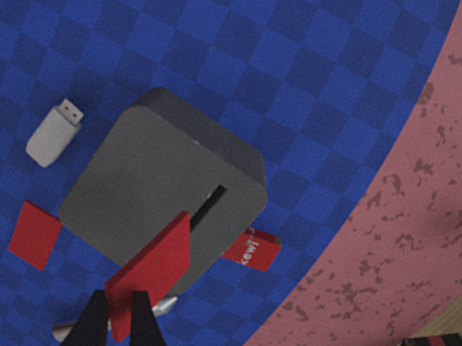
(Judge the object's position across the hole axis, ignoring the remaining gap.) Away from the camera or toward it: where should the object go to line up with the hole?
Toward it
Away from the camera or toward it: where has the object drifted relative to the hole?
Away from it
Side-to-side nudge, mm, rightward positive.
4 mm
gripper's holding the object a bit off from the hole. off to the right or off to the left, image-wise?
to the left
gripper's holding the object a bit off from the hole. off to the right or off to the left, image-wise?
to the left
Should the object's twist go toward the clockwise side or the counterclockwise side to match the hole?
clockwise
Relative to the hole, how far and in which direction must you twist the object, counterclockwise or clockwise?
Twist it 33.4° clockwise.
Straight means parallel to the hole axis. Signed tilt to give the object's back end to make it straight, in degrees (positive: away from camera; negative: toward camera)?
-10.5°
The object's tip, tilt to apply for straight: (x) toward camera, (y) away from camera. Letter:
y
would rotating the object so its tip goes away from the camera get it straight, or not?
yes
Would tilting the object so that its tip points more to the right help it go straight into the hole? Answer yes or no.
no
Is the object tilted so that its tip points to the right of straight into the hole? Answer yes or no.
yes
